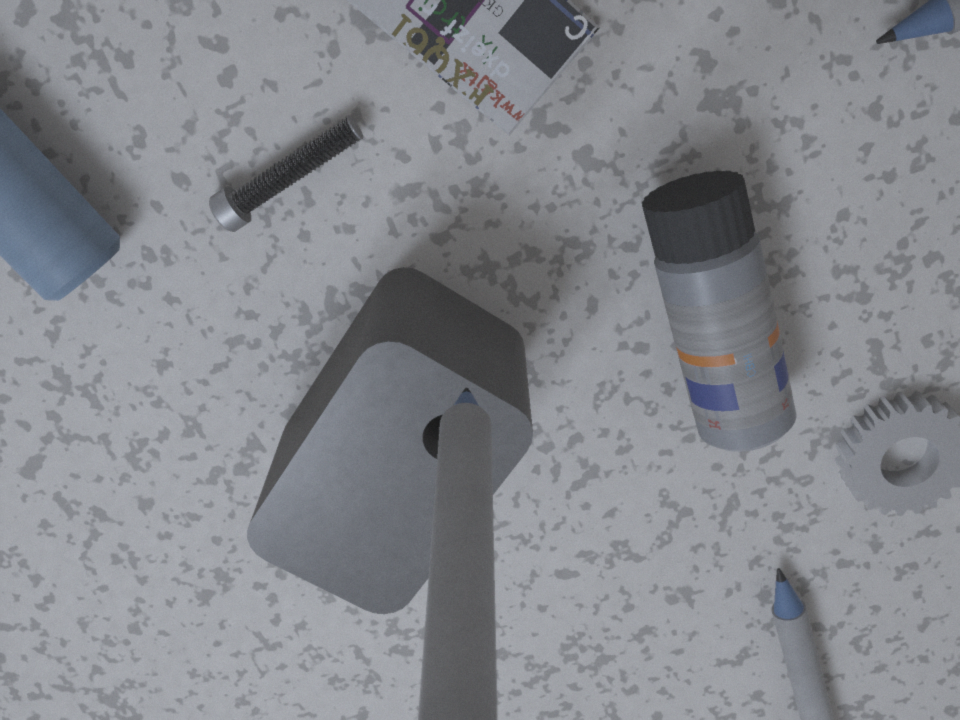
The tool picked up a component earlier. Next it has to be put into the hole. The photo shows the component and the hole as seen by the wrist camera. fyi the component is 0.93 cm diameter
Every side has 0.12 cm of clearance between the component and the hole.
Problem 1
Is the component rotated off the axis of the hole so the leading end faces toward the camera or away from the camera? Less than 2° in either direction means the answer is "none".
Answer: none
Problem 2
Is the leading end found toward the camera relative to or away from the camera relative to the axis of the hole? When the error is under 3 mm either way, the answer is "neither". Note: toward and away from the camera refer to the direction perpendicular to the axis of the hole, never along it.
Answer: Toward
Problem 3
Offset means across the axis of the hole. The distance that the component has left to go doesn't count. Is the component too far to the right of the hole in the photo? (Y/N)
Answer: Y
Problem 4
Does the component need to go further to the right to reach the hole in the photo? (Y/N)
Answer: N
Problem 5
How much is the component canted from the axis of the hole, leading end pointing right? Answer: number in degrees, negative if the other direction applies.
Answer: 0
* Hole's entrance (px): (450, 438)
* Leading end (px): (466, 389)
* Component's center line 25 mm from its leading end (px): (464, 457)
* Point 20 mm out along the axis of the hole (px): (447, 492)
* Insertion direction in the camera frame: [0.00, -0.43, 0.90]
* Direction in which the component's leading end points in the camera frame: [0.00, -0.43, 0.90]
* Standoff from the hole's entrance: 7.1 mm
